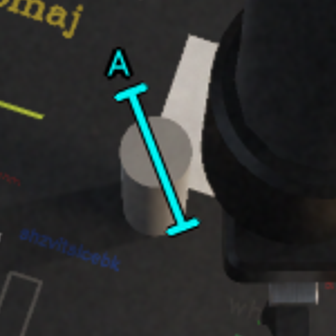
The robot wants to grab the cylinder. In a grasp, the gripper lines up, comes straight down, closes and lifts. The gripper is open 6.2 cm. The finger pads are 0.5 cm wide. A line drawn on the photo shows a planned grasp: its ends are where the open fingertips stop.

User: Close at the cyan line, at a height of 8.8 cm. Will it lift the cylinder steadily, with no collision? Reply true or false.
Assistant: true
